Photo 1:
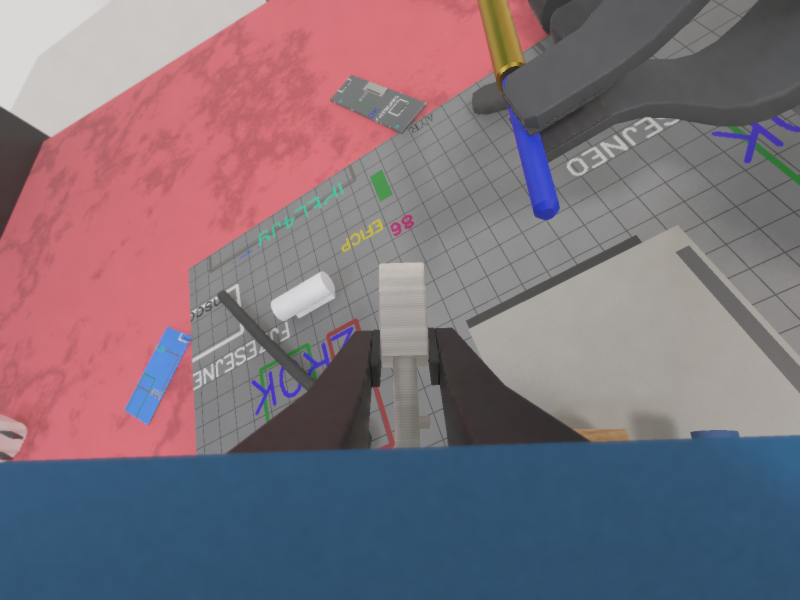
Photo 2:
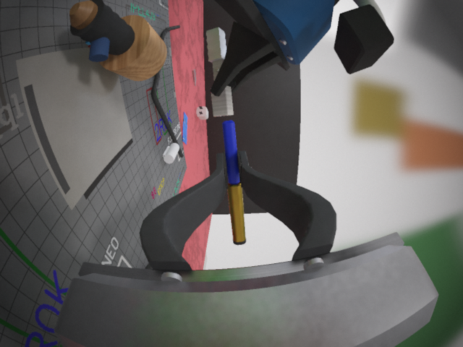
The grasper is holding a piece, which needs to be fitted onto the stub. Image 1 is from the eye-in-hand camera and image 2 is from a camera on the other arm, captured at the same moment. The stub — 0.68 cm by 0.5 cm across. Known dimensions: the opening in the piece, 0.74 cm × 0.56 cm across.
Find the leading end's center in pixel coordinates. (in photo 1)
[401, 273]
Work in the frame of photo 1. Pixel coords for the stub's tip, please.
[547, 214]
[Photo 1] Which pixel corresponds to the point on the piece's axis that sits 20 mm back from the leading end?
[404, 356]
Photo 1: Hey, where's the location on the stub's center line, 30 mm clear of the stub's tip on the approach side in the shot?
[586, 361]
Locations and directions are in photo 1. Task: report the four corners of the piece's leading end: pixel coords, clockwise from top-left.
[378, 263], [424, 261], [422, 282], [381, 284]
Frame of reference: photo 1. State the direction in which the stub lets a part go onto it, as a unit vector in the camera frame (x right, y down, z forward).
[-0.08, -0.92, 0.37]
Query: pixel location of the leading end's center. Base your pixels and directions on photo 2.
[223, 115]
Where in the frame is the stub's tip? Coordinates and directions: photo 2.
[228, 120]
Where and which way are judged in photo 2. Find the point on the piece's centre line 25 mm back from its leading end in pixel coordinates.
[220, 82]
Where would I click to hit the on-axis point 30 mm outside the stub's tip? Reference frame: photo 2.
[222, 68]
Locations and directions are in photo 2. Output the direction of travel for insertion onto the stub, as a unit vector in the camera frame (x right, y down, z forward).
[0.09, 0.94, 0.32]
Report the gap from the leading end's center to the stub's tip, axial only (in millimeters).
2.3
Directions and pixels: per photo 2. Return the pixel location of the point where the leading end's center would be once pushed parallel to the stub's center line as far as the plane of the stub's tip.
[223, 118]
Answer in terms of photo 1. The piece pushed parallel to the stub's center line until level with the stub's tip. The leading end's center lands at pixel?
[400, 264]
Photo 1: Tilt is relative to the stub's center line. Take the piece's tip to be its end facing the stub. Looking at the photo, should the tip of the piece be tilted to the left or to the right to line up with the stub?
To the left.
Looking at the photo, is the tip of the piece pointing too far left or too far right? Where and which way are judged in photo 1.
It's pointing too far right.
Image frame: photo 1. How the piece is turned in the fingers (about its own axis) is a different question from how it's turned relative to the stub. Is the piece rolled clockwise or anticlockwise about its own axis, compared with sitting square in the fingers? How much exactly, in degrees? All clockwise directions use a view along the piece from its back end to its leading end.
0°
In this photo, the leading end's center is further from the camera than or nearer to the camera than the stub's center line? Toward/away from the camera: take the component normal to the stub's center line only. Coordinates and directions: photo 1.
Further
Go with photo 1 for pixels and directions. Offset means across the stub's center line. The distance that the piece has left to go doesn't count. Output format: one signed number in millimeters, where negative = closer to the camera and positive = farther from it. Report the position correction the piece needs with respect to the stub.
-9.8
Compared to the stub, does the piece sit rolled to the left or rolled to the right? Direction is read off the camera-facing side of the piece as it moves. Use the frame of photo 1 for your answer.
Right
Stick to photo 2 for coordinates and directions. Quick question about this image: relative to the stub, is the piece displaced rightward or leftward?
It's displaced leftward.
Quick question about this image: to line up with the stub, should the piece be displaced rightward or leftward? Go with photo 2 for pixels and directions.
It should be displaced rightward.
